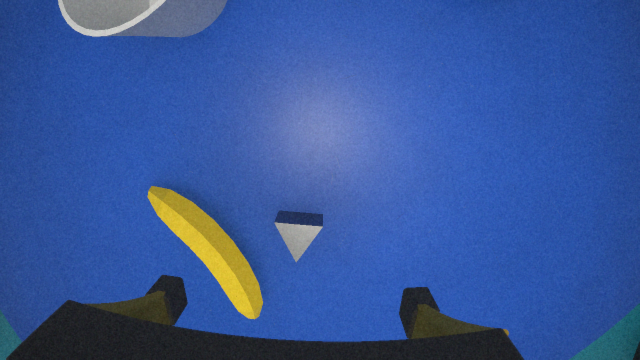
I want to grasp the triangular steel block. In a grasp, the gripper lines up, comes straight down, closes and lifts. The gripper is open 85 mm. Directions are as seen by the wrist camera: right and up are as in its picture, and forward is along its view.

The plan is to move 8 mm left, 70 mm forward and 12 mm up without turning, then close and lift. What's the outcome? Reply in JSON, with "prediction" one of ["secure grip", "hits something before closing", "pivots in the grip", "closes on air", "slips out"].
{"prediction": "closes on air"}

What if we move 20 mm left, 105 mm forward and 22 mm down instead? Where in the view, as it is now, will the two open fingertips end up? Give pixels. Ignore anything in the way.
(220, 269) and (335, 276)

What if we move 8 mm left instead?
(169, 289) and (381, 302)

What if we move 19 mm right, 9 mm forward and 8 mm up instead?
(234, 269) and (439, 272)

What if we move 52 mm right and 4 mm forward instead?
(314, 295) and (506, 285)

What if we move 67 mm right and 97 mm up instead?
(354, 44) and (535, 70)

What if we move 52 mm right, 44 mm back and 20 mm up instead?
(313, 289) and (590, 267)

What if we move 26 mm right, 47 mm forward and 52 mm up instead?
(267, 164) and (428, 169)

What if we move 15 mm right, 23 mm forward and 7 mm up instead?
(234, 262) and (419, 266)
